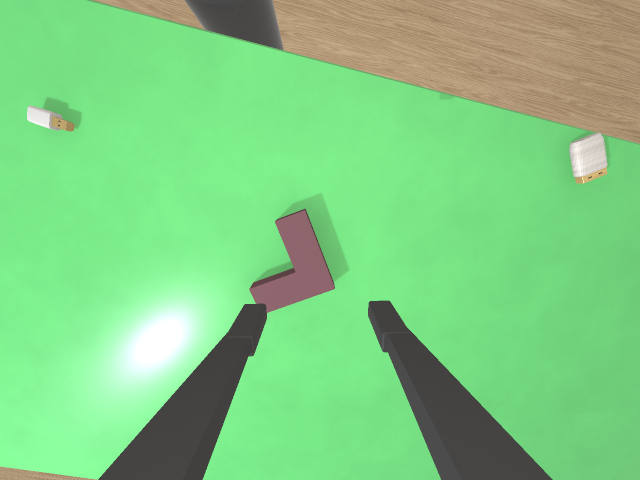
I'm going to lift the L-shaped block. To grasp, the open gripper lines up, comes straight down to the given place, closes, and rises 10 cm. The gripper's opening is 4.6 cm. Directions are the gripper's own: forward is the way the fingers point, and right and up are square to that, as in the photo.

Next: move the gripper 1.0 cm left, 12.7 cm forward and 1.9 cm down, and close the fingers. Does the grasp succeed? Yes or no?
Yes

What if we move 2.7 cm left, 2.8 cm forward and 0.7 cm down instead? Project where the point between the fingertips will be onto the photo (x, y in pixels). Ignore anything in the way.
(269, 297)

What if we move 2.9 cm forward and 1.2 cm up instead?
(316, 264)

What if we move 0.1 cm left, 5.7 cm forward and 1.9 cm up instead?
(314, 240)

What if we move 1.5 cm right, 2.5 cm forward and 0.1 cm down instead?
(344, 288)

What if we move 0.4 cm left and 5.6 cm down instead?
(312, 411)

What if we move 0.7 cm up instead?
(317, 295)

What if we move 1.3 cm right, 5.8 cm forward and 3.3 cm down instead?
(335, 311)

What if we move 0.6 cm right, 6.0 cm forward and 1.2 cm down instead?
(324, 282)
